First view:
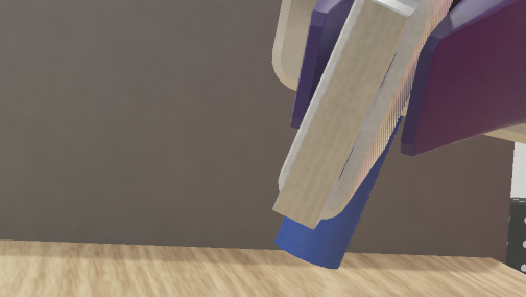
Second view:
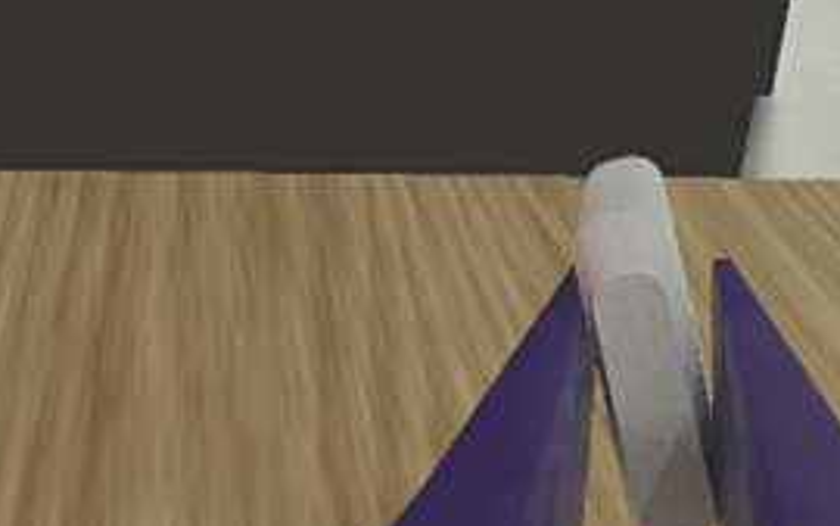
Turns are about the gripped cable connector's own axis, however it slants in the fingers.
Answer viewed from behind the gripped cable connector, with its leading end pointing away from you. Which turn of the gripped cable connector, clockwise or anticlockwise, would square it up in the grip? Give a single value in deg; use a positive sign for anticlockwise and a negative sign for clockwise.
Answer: -13
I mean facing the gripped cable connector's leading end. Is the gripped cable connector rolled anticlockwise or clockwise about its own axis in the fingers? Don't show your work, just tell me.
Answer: Clockwise
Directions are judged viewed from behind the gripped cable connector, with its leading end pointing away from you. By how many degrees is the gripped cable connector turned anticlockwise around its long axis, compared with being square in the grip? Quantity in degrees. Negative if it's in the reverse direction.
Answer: 13
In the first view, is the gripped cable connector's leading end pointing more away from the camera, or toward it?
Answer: Toward
